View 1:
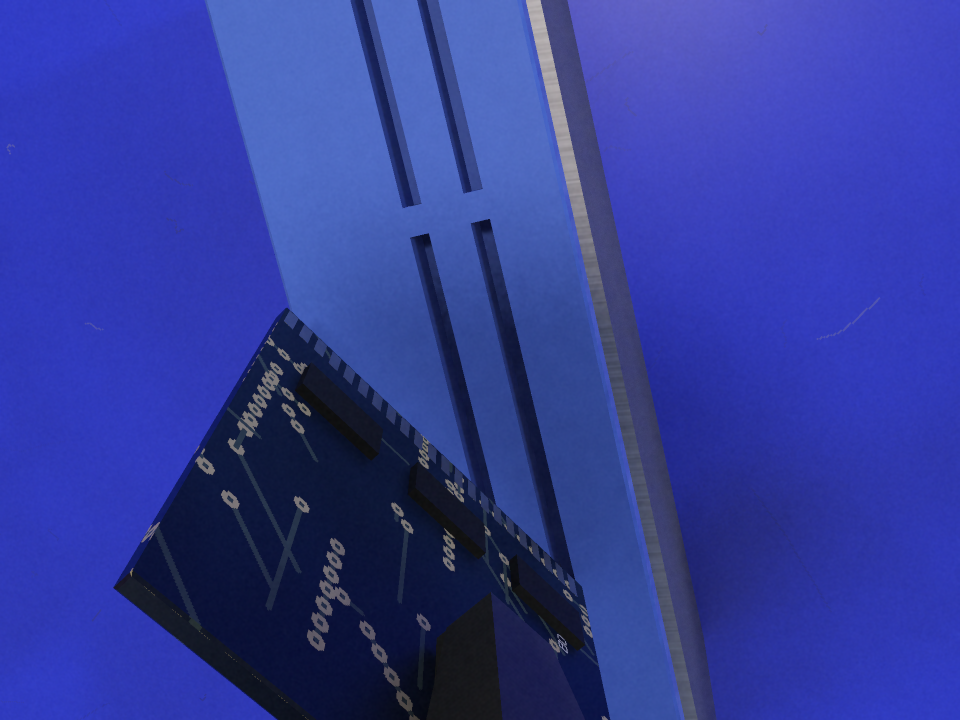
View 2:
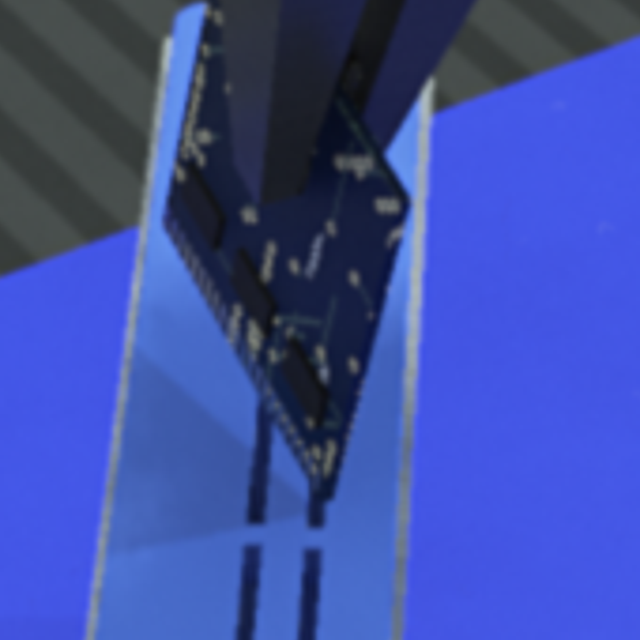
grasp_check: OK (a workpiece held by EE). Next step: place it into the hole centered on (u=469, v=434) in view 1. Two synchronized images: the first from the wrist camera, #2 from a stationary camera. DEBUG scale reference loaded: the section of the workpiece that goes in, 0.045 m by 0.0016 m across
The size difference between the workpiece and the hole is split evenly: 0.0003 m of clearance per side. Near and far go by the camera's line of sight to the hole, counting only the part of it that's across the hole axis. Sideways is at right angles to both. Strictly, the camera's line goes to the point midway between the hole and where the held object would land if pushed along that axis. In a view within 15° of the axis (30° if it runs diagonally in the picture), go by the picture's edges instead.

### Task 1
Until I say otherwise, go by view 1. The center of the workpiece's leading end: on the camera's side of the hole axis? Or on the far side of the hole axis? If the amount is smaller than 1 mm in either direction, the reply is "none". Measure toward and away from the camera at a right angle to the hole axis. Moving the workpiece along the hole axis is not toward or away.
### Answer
far side

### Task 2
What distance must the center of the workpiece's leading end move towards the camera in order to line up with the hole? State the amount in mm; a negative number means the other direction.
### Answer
2.1

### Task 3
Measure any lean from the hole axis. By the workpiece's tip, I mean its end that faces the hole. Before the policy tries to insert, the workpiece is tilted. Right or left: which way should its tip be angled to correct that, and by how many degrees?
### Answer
Right, 11 degrees

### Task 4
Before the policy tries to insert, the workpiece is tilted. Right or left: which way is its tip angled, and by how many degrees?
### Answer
Left, 11 degrees

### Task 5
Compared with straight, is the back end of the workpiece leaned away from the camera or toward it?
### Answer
Away from the camera

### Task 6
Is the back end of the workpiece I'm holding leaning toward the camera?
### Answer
No.

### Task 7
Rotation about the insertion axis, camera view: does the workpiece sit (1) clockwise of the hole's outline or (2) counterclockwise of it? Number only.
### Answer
2

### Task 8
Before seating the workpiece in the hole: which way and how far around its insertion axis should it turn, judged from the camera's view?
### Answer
clockwise 29°

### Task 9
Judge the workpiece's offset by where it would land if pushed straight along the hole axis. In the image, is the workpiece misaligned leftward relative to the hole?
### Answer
Yes

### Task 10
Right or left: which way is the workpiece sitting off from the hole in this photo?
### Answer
left
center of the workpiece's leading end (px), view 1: [436, 458]
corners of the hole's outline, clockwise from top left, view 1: [409, 237], [428, 233], [524, 618], [506, 621]
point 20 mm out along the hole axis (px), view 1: [436, 496]
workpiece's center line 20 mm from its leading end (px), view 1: [432, 553]
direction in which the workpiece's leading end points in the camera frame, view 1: [-0.02, -0.33, 0.94]
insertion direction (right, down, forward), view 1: [0.14, -0.21, 0.97]
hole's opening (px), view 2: [266, 397]
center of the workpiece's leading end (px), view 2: [244, 360]
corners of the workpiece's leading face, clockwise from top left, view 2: [161, 227], [173, 224], [331, 499], [319, 502]
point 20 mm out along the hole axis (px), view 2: [273, 263]
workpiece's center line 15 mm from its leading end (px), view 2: [264, 274]
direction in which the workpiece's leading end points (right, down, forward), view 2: [-0.17, 0.63, 0.76]
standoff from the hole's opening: 5.7 mm
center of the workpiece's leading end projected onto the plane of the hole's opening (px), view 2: [243, 398]
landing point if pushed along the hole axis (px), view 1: [446, 442]

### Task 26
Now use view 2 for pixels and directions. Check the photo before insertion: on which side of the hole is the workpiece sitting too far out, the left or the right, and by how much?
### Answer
The left, 2.8 mm
